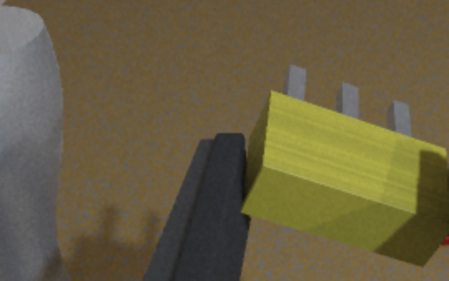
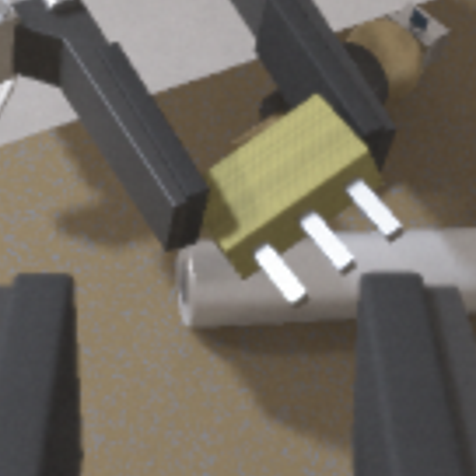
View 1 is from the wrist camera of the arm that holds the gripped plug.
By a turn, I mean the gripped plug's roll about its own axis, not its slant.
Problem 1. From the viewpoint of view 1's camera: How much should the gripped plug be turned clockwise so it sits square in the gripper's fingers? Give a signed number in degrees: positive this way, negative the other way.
-24
